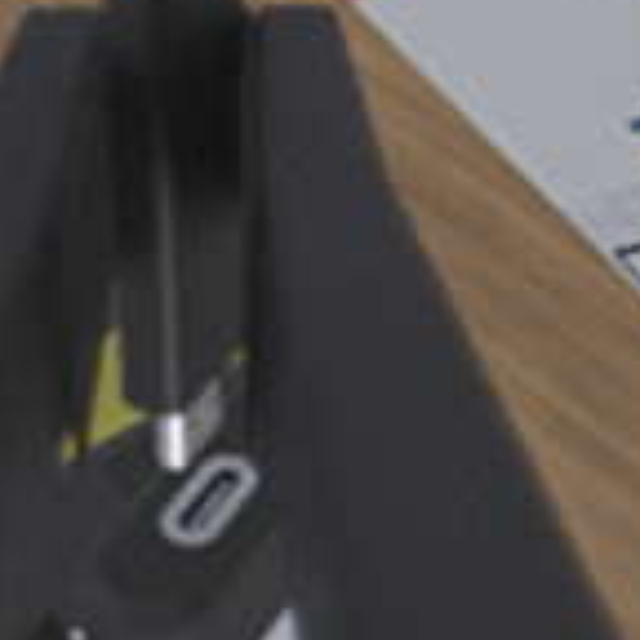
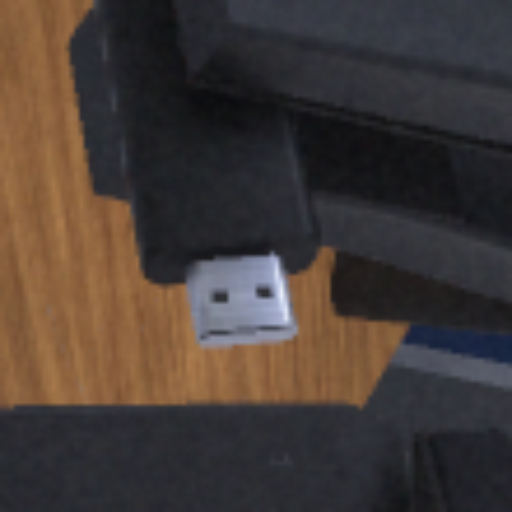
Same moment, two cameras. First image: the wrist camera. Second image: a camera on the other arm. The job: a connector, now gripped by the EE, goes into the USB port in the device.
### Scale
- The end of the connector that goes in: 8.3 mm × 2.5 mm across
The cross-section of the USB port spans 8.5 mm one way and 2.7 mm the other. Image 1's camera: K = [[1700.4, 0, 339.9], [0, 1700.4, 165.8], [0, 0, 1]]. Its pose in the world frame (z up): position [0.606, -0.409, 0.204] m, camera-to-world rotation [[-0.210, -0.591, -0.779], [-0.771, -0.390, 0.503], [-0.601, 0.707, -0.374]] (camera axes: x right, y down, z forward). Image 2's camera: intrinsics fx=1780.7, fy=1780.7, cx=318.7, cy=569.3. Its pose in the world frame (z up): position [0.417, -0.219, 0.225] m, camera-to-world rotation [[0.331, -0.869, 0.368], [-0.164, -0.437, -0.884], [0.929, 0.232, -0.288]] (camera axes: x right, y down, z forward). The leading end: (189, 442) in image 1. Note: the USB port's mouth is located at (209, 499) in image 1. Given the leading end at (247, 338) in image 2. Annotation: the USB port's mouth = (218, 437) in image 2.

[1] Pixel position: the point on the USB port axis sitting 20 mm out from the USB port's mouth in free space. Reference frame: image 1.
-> (204, 328)
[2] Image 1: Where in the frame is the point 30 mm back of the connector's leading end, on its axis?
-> (178, 114)
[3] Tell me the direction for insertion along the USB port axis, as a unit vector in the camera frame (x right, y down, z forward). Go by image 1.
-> [-0.03, 0.81, 0.59]
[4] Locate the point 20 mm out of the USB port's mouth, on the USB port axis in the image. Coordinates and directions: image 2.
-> (216, 230)
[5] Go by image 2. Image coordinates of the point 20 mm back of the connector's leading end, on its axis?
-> (206, 130)
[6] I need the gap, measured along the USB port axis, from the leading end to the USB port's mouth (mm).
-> 9 mm
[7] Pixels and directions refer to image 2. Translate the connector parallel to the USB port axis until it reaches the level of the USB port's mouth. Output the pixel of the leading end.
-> (249, 435)
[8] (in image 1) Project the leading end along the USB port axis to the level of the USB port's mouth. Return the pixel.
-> (192, 517)
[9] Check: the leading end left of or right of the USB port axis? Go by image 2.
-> Right
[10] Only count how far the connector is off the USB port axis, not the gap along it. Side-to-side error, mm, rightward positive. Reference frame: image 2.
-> 2 mm
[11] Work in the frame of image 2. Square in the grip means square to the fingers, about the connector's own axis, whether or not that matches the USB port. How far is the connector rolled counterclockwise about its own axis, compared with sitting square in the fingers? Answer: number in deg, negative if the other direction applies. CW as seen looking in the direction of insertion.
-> -24
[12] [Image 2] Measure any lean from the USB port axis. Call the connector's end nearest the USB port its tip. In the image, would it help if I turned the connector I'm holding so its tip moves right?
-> No
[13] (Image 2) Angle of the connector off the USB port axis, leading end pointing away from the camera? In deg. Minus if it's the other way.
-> 6
